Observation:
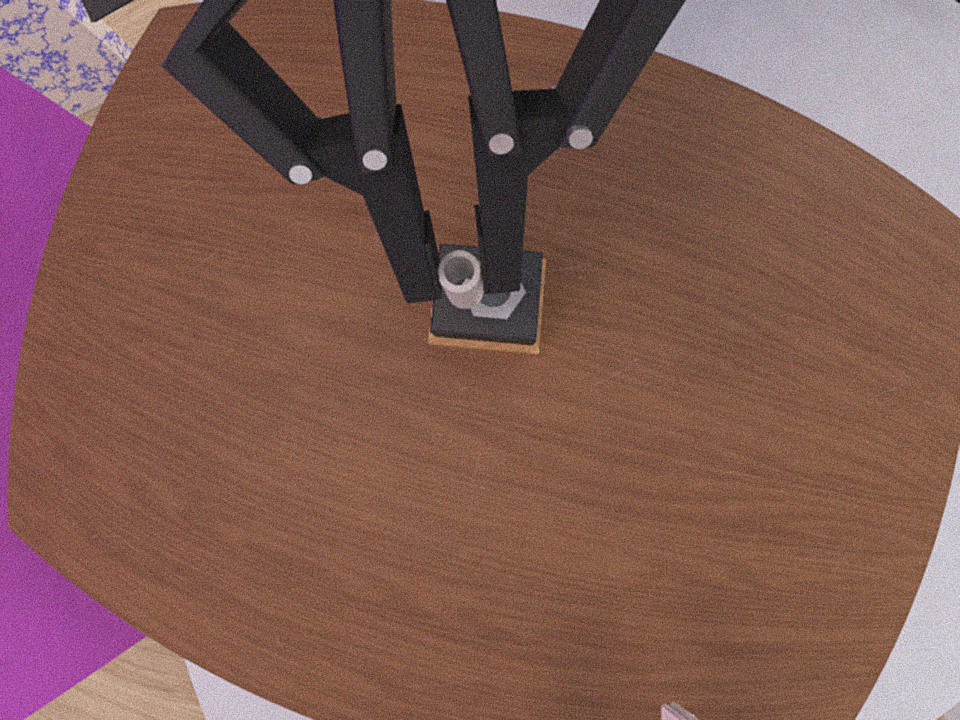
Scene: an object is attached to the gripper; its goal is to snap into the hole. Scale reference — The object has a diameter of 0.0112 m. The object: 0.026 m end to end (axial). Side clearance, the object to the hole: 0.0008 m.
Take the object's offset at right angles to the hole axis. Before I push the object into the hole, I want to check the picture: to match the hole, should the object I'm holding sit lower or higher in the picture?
higher
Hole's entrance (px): [493, 289]
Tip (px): [465, 290]
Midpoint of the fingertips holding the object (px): [461, 279]
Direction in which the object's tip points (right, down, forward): [0.03, 0.05, 1.00]
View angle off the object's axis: 12.0°

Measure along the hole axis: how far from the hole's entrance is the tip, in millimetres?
Unclear when looking along the axis: probably 16 to 34 mm. A look from the side would help.
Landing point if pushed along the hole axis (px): [468, 302]
